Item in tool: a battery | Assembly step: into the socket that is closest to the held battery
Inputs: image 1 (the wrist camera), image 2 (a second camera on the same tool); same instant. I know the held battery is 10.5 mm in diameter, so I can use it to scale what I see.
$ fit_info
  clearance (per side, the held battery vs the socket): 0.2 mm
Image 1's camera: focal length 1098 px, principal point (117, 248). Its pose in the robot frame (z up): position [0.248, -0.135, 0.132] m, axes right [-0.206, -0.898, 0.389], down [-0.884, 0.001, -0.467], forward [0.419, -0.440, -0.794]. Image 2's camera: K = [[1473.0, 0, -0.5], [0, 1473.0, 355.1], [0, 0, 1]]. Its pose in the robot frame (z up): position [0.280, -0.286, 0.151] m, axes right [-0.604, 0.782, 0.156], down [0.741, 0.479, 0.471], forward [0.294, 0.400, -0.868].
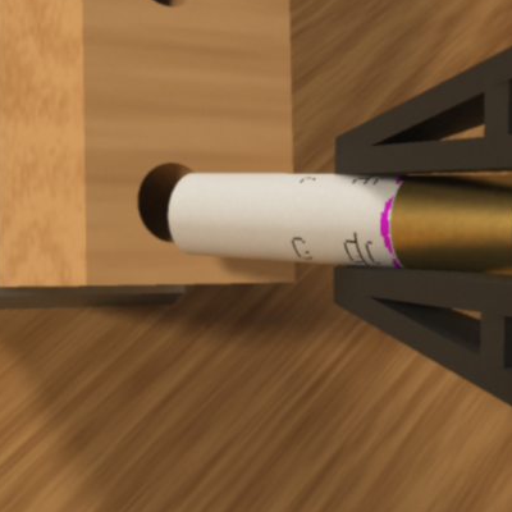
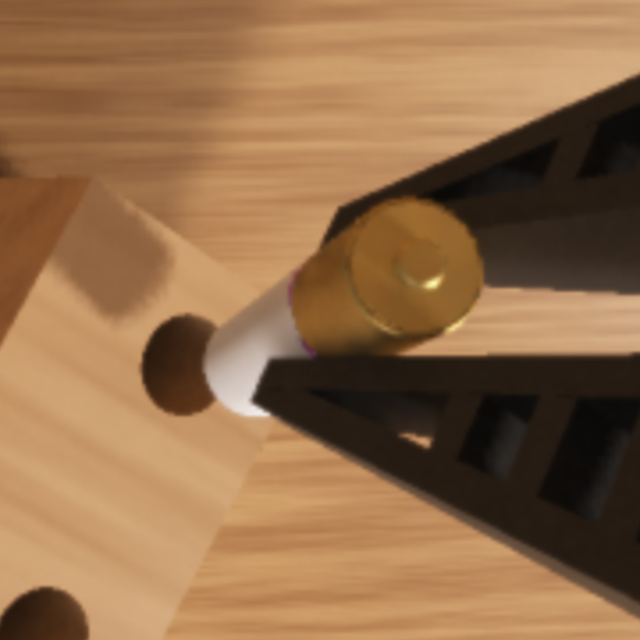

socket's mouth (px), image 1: (173, 202)
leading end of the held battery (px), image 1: (191, 213)
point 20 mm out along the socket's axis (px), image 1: (253, 190)
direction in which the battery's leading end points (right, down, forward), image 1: [-0.76, -0.05, 0.65]
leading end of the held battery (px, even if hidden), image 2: (254, 365)
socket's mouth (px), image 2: (186, 365)
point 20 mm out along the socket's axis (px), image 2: (297, 388)
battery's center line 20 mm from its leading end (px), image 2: (314, 328)
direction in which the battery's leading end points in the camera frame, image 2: [-0.10, 0.17, 0.98]
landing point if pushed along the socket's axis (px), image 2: (209, 357)
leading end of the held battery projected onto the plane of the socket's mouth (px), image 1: (160, 217)
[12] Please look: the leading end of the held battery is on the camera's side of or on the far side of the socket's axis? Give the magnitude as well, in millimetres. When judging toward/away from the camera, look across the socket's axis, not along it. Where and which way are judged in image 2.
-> 2.6 mm to the far side
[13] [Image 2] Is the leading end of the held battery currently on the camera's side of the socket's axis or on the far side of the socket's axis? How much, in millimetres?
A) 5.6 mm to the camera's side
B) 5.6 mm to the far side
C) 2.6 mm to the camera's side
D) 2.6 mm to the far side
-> D
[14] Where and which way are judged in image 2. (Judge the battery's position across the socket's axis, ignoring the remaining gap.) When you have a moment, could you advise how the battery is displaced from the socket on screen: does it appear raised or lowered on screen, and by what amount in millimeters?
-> Raised, 1.3 mm
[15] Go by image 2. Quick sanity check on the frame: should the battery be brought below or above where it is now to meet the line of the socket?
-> Below
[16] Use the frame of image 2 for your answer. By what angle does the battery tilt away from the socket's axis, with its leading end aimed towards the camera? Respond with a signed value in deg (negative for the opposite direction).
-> -21.0
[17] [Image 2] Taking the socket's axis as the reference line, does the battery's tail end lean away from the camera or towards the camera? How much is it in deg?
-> 21.0 degrees towards
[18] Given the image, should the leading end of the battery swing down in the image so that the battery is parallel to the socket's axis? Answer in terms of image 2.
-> no
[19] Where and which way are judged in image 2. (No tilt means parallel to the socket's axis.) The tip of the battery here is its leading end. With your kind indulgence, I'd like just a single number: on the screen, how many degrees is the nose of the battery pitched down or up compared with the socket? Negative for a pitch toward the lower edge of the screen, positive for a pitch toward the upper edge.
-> -11.9°
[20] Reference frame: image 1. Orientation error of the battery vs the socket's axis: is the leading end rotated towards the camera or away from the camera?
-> towards
